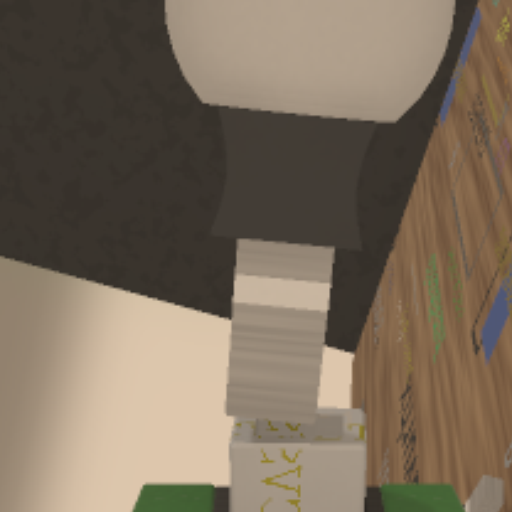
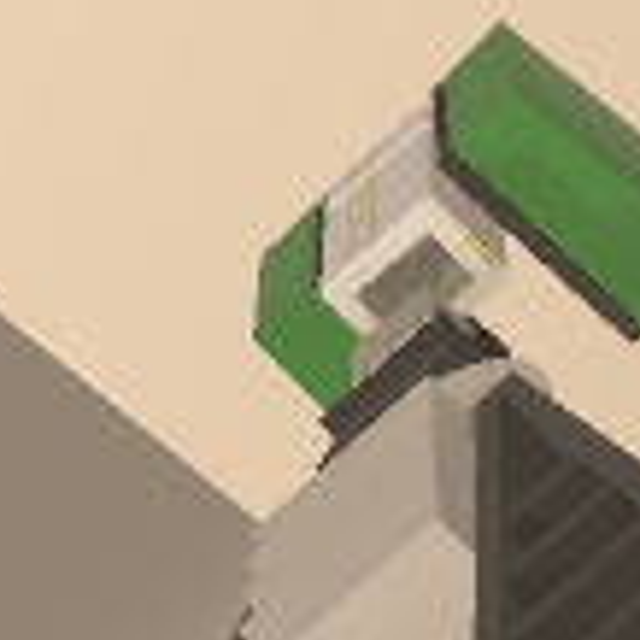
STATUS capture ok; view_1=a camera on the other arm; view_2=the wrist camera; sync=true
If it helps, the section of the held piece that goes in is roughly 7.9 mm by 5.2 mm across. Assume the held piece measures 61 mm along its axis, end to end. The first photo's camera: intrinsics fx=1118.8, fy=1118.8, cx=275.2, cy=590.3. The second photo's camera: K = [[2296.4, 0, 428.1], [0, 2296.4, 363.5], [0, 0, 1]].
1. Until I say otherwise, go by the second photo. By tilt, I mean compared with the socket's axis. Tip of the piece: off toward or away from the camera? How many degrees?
Away, 7.1°
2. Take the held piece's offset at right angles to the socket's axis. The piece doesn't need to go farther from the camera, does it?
No, it doesn't.
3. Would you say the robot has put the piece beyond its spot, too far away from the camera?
Yes
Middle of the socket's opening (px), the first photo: [299, 424]
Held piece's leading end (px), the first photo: [271, 412]
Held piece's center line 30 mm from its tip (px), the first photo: [305, 39]
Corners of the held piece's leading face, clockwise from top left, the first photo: [229, 399], [315, 408], [315, 425], [224, 416]
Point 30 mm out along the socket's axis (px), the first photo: [303, 66]
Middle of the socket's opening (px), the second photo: [414, 286]
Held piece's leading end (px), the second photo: [412, 336]
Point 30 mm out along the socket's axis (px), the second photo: [420, 465]
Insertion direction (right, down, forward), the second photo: [-0.02, -0.43, 0.90]
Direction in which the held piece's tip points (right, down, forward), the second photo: [-0.02, -0.32, 0.95]
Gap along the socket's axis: 2.1 mm
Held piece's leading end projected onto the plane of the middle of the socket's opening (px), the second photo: [411, 325]
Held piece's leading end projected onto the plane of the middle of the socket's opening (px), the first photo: [271, 433]
